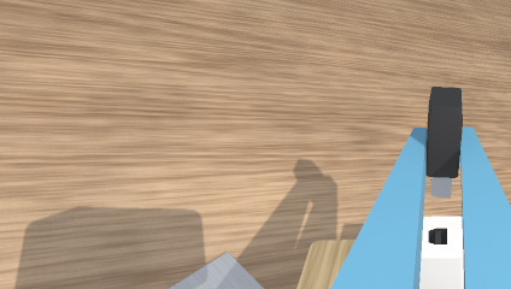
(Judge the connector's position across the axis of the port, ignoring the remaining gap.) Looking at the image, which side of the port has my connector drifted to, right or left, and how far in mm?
Right, 2 mm
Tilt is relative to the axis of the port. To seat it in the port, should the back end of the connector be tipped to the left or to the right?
left
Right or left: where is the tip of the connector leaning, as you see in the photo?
left
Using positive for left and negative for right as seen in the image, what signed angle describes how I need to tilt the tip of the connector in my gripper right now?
-4.1°
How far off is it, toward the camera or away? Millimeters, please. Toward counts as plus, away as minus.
+4 mm
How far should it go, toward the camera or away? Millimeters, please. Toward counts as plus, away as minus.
-4 mm
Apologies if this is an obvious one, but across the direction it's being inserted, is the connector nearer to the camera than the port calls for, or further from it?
nearer
